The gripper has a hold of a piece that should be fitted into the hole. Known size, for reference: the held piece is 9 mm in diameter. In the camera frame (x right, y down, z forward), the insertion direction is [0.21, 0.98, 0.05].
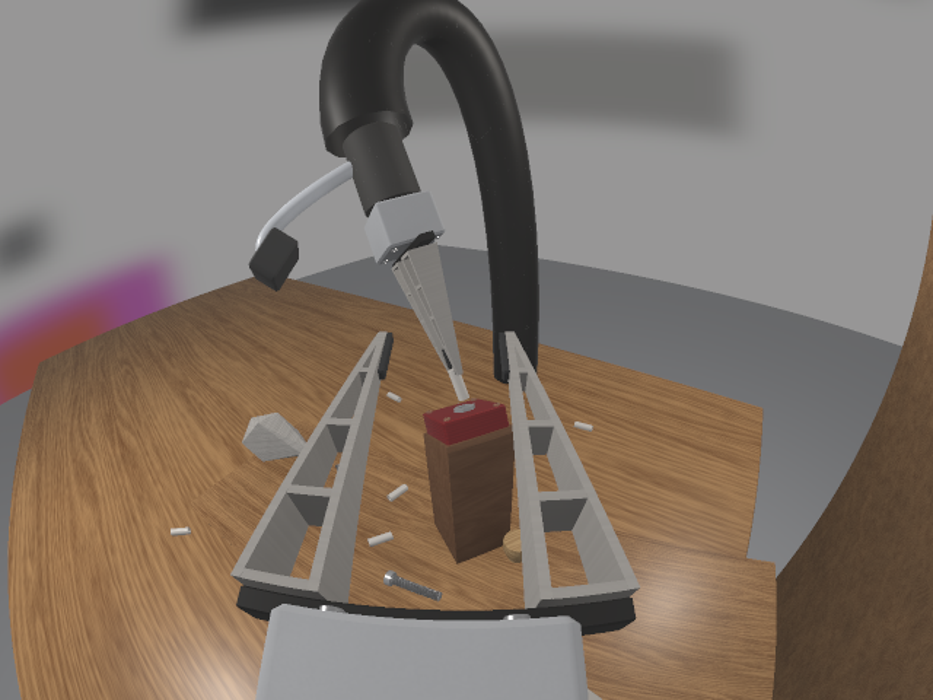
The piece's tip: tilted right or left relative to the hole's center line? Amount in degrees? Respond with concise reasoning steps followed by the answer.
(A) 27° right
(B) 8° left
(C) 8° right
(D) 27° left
Tip at [464, 398]
20 mm back along its center line: [455, 376]
If it were straight, that would be at [459, 375]
The difference has a component of 3.6 px left
At about 1.25 px/mm, that's 3.6 / 1.25 = 2.9 mm
Its back end leans asin(2.9 / 20) = 8° that way, so its tip points right
Answer: C
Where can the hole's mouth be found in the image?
[464, 406]
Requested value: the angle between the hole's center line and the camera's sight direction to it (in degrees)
79°
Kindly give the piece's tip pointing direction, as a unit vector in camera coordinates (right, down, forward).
[0.34, 0.93, 0.10]
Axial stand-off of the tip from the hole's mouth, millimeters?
7.2 mm
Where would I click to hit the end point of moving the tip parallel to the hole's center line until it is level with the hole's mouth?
[466, 407]
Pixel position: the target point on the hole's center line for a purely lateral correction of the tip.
[462, 398]
